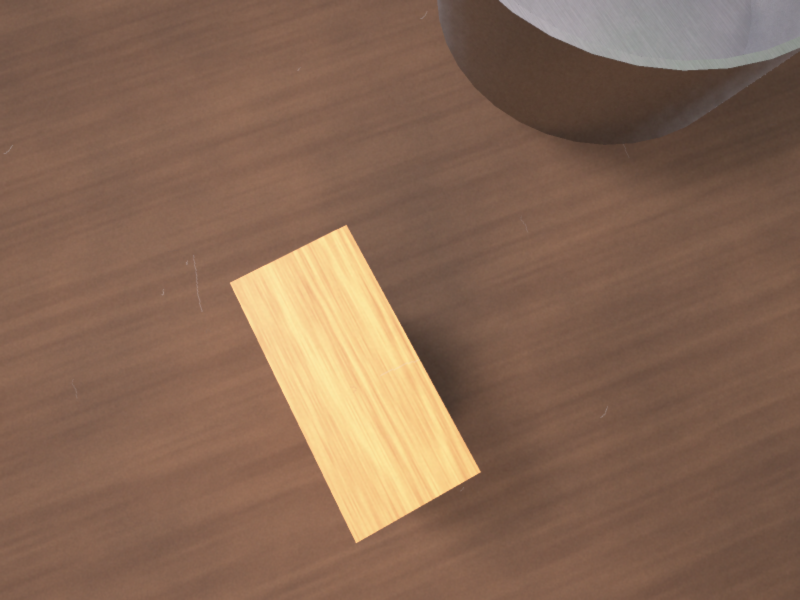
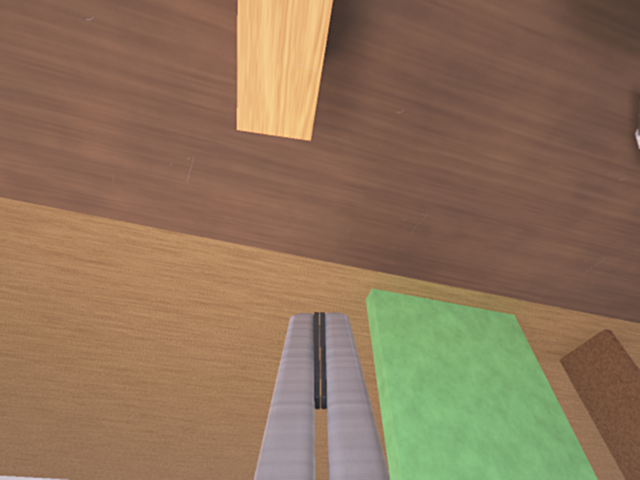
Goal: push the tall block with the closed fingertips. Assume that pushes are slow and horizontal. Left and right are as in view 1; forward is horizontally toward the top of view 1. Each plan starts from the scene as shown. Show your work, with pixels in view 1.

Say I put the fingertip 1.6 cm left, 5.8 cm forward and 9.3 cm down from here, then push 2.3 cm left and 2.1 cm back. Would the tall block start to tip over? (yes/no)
Center of mass: (362, 387)
Path: (457, 290) to (368, 370)
The push is 7.6 cm up, and the edge of the base is 1.7 cm past the center of mass.
Tipping takes table friction over about 0.2, and most tables have more.
Answer: yes

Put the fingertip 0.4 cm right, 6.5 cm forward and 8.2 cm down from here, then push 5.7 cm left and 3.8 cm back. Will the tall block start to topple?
Center of mass: (362, 387)
Path: (541, 252) to (309, 408)
The push is 8.7 cm up, and the edge of the base is 1.6 cm past the center of mass.
Tipping takes table friction over about 0.2, and most tables have more.
Answer: Yes.
